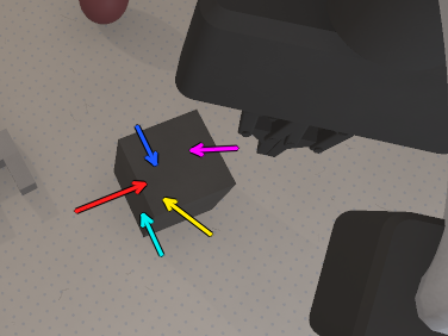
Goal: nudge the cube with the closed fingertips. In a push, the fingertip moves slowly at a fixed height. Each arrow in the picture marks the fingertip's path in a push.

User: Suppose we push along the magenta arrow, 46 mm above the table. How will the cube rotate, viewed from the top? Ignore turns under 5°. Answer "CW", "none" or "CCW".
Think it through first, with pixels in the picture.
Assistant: The push goes from [236, 148] to [192, 150].
In the picture, it goes mostly left.
The center of mass is at [168, 177]. Projected to the push's height, it's at [171, 170].
The push's line passes above the center of mass.
Pushing left, above the center of mass, turns it counterclockwise.
Answer: CCW
